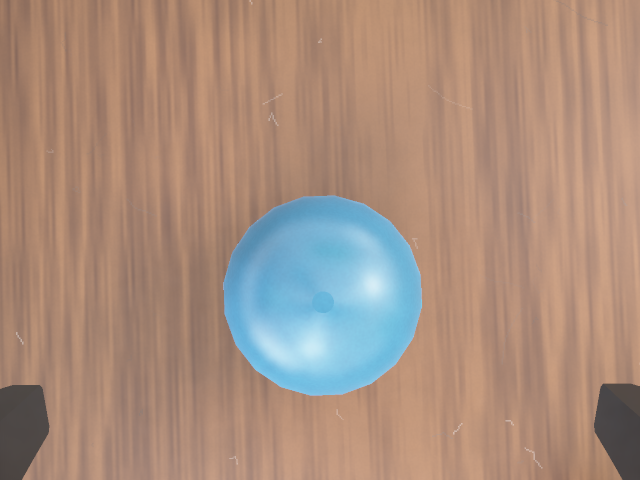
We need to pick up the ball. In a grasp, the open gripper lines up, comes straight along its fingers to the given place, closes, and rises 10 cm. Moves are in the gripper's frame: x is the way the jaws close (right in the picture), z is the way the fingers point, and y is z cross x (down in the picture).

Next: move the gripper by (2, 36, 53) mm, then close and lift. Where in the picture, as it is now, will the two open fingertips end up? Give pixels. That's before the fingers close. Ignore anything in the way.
(157, 406) and (496, 405)

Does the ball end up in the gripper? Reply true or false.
false

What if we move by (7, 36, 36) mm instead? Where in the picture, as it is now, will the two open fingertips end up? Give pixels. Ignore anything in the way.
(159, 444) and (538, 443)
